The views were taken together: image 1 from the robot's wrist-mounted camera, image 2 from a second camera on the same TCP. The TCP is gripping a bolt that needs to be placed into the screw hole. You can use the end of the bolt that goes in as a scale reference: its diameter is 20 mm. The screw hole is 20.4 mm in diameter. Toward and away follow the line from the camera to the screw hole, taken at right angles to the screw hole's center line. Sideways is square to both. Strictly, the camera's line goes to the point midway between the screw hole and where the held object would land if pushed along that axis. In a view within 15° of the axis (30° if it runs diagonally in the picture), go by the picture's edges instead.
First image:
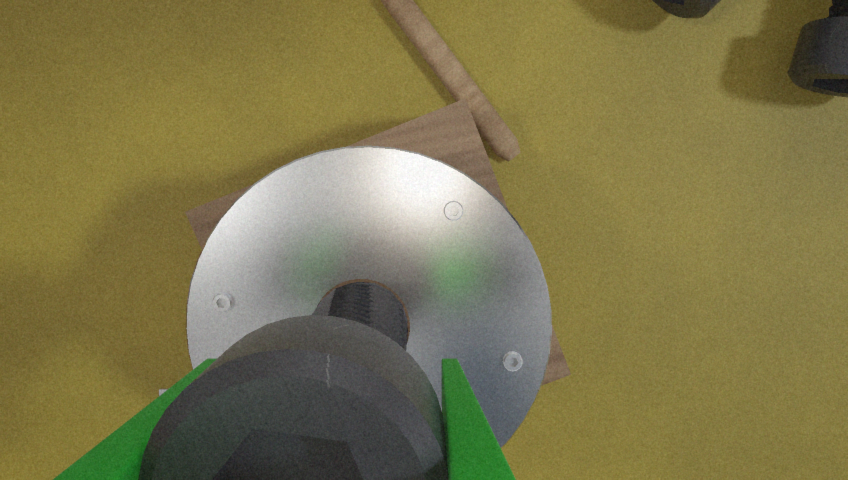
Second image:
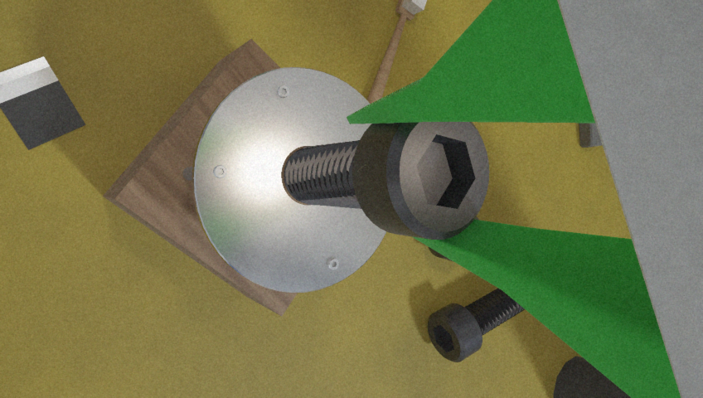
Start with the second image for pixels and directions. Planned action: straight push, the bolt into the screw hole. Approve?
Yes. It's lined up and straight, so push it straight in.
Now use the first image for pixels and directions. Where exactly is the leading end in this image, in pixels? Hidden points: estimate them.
[361, 326]
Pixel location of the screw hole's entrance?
[361, 326]
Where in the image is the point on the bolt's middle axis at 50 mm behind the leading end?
[322, 429]
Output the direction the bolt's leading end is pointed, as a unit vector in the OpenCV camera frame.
[0.00, -0.12, 0.99]
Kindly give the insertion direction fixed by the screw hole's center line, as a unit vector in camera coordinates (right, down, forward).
[0.00, -0.12, 0.99]
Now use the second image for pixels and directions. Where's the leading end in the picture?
[308, 175]
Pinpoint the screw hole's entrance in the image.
[308, 175]
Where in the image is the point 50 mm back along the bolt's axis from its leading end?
[397, 173]
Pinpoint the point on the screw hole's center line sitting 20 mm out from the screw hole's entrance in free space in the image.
[337, 174]
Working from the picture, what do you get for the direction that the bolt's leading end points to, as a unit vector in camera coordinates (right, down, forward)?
[-0.53, -0.03, 0.85]
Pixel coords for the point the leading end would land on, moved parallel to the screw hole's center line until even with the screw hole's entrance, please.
[308, 175]
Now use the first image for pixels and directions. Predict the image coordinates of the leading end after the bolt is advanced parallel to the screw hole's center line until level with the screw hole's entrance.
[361, 326]
